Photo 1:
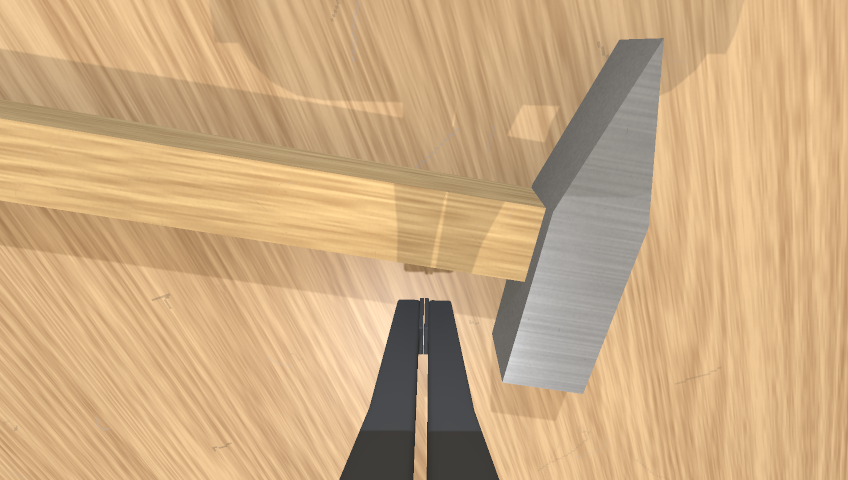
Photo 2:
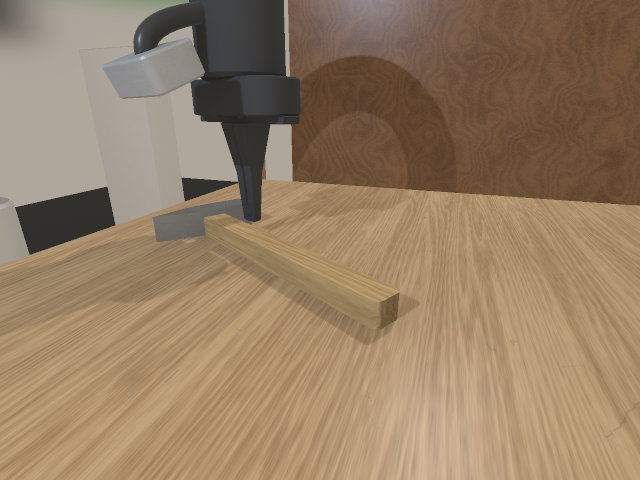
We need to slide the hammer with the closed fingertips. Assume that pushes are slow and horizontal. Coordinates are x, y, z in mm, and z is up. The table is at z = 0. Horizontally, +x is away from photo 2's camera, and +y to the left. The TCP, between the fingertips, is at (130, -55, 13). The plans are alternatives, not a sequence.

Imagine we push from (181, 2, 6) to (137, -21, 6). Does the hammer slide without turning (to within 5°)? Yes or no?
Yes

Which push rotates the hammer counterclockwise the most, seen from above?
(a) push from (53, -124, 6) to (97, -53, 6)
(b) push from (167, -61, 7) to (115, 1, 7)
(b)

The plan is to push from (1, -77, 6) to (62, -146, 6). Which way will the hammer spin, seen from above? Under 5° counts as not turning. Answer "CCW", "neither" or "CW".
CCW
